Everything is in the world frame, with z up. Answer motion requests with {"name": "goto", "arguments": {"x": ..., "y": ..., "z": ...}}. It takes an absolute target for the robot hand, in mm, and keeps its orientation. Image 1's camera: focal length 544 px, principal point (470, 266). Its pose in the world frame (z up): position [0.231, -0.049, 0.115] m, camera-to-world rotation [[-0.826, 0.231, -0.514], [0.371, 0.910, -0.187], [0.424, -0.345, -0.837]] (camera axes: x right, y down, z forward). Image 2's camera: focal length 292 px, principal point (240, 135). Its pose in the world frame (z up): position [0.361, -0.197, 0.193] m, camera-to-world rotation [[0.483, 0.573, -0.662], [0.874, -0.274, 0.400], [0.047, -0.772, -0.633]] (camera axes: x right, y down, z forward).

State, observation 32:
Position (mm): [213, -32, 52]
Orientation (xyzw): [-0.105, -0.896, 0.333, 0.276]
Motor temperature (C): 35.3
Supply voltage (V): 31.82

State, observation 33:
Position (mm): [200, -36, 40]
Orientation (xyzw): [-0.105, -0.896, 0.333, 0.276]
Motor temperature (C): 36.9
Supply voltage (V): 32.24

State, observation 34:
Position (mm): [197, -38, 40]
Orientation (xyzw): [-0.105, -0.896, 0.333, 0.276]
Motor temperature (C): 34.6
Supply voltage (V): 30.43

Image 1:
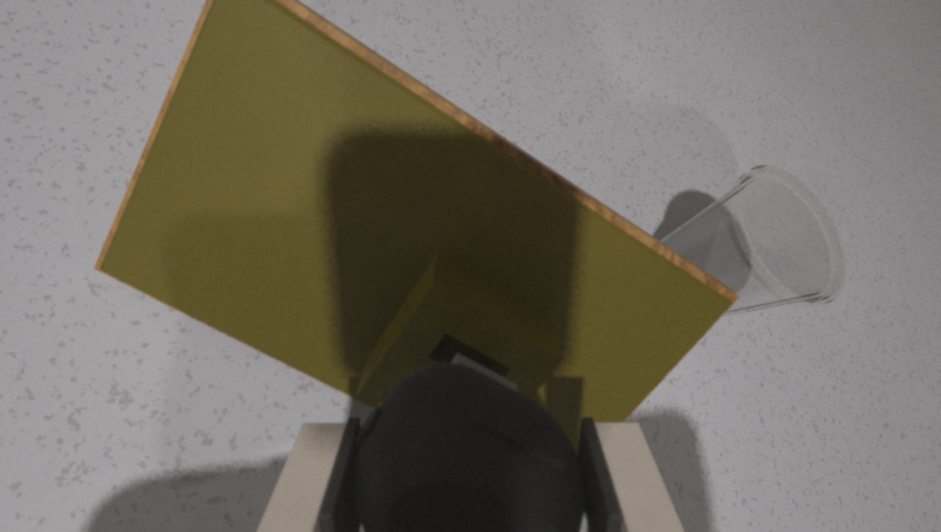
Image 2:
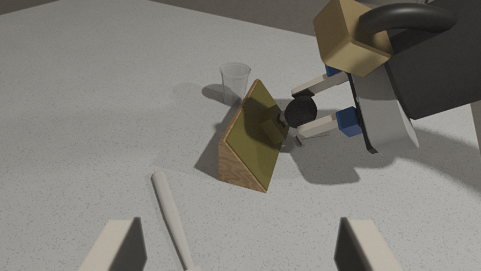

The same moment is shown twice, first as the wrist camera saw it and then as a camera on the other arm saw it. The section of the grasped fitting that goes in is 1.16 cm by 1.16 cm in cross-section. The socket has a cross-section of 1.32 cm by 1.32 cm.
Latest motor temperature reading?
34.6 C

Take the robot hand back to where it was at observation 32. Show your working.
Now at [197, -38, 40]
Move by [16, 6, 12]
x: 197 + 16 = 213
y: -38 + 6 = -32
z: 40 + 12 = 52
Answer: {"name": "goto", "arguments": {"x": 213, "y": -32, "z": 52}}
